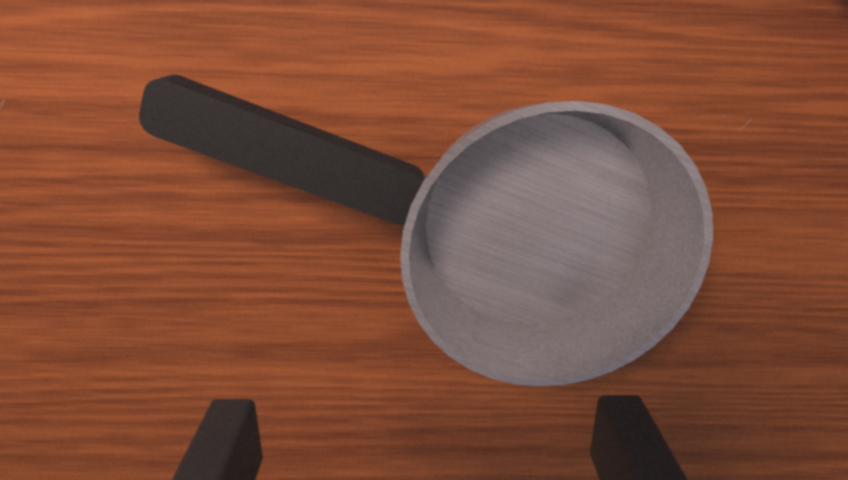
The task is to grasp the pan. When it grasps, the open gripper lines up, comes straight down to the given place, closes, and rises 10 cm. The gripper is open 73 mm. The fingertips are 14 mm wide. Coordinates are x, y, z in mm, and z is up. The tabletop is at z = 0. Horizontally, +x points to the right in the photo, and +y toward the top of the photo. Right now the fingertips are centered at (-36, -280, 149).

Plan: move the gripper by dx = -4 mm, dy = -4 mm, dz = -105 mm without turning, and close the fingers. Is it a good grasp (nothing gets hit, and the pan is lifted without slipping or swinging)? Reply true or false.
false
